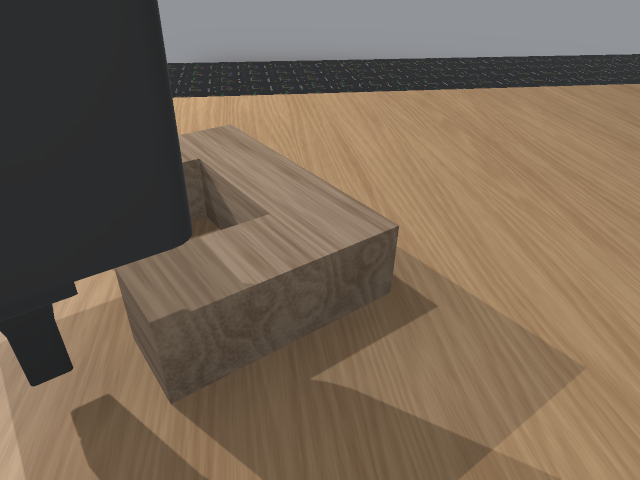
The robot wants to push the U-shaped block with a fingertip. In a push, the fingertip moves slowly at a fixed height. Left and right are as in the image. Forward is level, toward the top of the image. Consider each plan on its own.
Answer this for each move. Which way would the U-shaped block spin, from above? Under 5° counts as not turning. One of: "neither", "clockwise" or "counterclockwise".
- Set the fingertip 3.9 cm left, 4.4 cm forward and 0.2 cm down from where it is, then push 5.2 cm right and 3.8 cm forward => clockwise
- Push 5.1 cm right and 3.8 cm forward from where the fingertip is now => counterclockwise
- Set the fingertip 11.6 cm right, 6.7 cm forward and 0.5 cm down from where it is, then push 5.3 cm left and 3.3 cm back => clockwise
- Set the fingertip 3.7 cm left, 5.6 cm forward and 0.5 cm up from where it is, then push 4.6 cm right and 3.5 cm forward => clockwise
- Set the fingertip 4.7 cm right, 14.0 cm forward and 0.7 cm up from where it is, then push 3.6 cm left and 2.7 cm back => counterclockwise
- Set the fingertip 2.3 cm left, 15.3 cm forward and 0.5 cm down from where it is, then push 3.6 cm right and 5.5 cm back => neither
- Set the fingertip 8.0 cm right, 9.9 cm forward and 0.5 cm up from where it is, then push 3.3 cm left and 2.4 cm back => neither
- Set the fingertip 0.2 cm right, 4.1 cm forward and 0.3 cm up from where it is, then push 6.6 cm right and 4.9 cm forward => neither
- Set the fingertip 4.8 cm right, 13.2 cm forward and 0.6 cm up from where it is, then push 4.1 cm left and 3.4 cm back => counterclockwise
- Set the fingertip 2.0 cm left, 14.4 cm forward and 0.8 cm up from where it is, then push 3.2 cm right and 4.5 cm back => neither
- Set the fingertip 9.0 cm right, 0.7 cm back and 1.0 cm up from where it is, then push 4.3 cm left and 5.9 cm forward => neither
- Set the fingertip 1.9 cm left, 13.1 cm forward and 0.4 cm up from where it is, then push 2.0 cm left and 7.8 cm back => counterclockwise
